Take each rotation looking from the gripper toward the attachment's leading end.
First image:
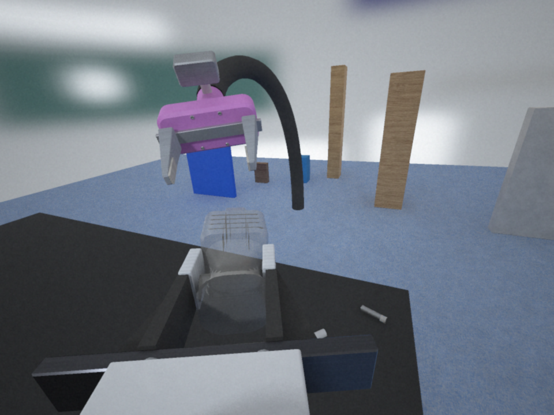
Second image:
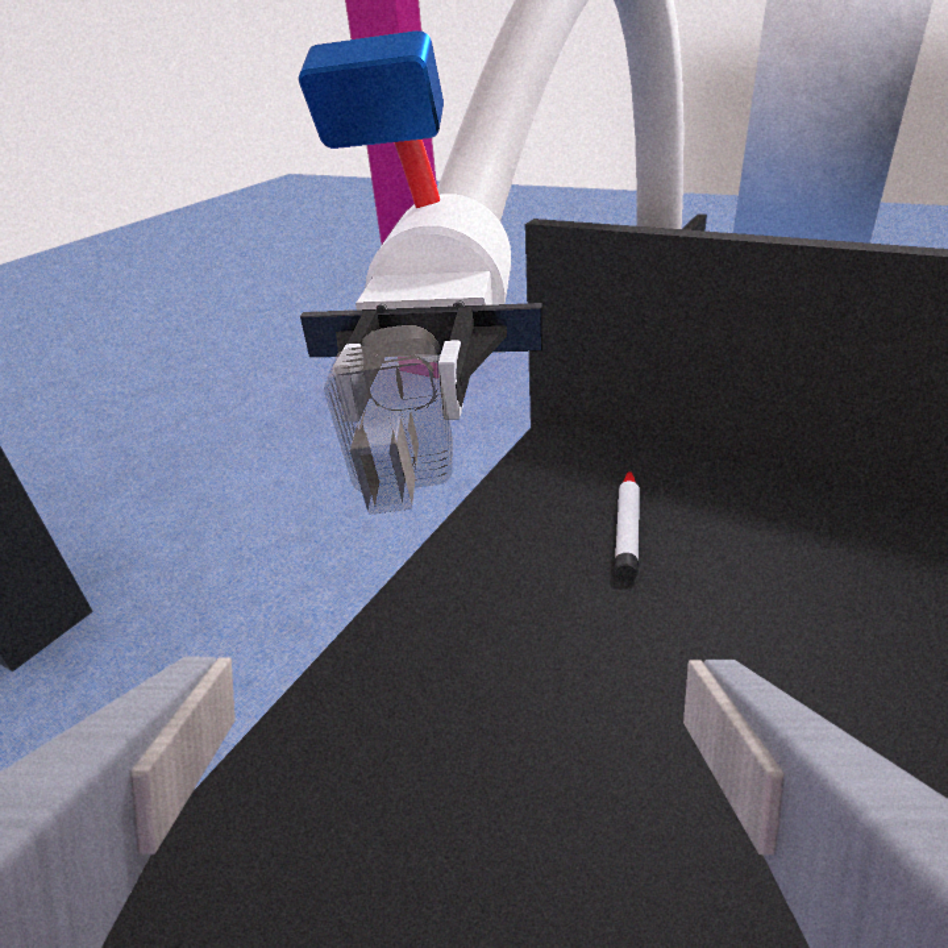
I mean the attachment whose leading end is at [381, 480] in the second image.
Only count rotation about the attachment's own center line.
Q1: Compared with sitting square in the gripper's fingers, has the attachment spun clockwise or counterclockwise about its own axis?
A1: Clockwise
